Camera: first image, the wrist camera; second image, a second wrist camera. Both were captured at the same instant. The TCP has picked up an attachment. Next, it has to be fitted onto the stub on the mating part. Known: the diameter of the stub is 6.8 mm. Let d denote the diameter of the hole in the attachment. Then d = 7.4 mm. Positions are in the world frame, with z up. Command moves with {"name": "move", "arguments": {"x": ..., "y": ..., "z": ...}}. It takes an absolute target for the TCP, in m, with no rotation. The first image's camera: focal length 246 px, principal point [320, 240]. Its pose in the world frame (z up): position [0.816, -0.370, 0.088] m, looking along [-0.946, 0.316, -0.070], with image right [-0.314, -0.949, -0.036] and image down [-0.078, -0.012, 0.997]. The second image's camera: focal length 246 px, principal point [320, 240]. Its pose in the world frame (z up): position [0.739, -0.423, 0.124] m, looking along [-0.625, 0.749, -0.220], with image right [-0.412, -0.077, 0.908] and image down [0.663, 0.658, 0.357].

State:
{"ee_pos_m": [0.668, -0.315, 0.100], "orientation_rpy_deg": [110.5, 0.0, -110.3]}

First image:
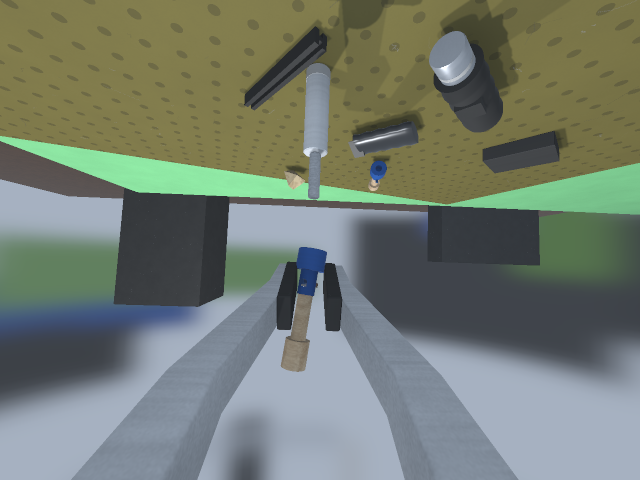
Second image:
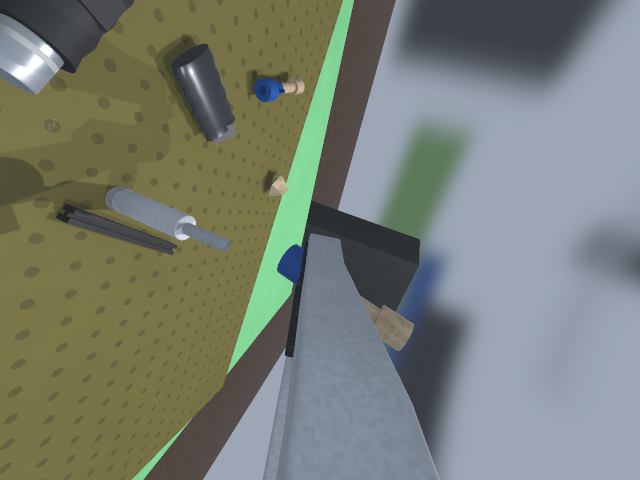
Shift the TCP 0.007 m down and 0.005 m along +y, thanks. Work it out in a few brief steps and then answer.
Now at [0.668, -0.315, 0.100]
Move by [0.000, 0.005, -0.007]
x: 0.668 + 0.000 = 0.668
y: -0.315 + 0.005 = -0.310
z: 0.100 - 0.007 = 0.093
Final answer: {"name": "move", "arguments": {"x": 0.668, "y": -0.310, "z": 0.093}}
